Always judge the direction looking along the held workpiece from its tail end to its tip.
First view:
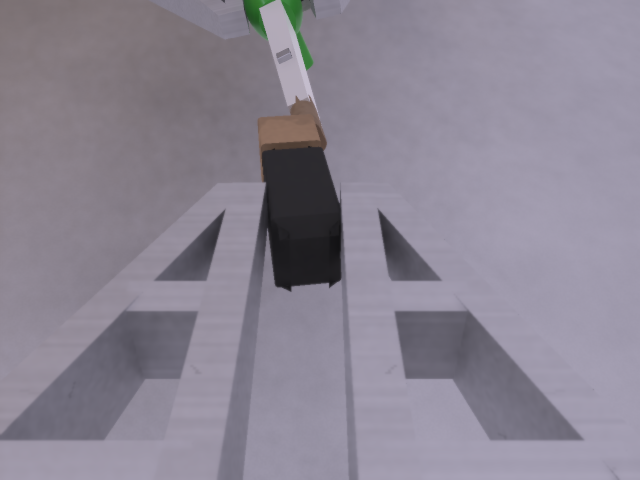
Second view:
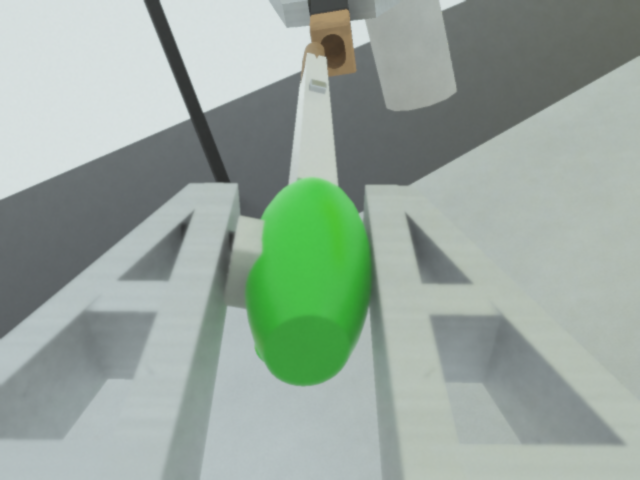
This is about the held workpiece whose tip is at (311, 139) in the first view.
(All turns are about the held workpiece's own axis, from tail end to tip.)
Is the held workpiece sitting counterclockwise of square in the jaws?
No
